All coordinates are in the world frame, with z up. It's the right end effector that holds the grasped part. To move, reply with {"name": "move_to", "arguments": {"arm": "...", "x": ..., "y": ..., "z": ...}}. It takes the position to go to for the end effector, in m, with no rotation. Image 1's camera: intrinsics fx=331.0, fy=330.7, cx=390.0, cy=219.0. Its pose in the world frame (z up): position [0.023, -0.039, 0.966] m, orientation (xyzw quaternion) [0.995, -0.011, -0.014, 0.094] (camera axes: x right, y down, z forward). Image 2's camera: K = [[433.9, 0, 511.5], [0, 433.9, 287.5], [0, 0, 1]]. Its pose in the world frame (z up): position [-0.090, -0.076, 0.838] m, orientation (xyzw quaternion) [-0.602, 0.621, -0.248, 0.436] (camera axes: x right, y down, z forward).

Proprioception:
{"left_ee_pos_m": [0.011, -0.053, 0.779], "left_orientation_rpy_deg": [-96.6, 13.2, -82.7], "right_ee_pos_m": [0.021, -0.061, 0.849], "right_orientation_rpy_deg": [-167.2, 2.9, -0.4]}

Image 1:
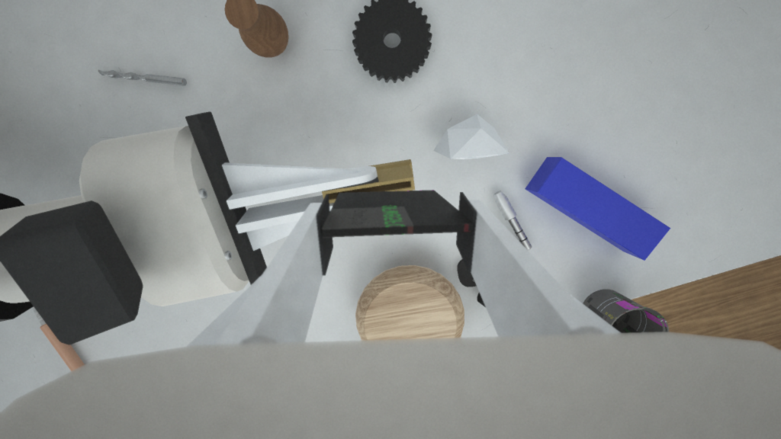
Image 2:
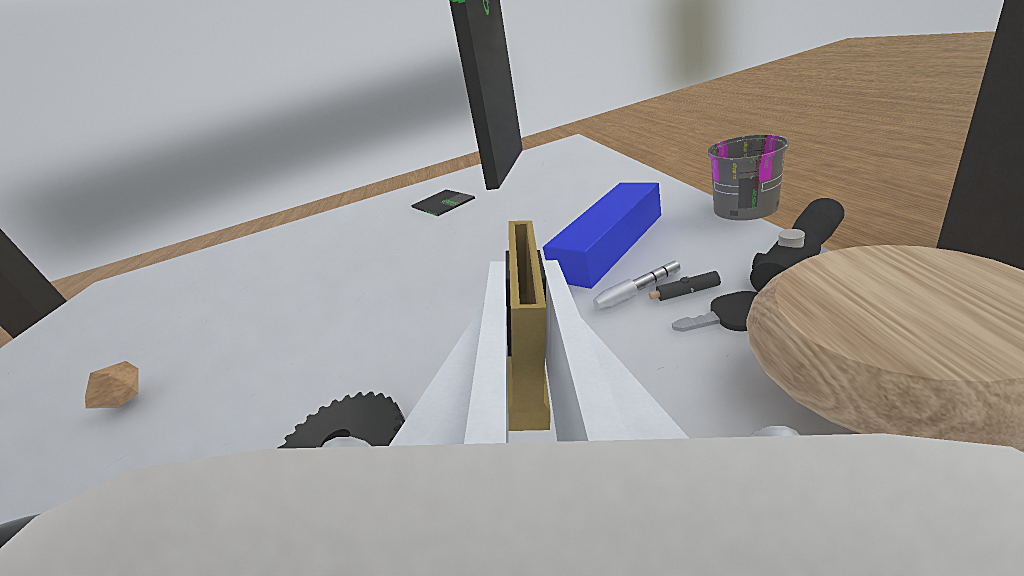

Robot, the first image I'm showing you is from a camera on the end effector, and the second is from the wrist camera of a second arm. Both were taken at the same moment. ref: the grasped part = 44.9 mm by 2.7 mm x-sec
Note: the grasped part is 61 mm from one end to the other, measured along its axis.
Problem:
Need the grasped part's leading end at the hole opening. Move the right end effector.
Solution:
{"name": "move_to", "arguments": {"arm": "right", "x": 0.010, "y": -0.061, "z": 0.829}}
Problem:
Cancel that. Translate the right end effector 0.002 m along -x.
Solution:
{"name": "move_to", "arguments": {"arm": "right", "x": 0.019, "y": -0.061, "z": 0.849}}
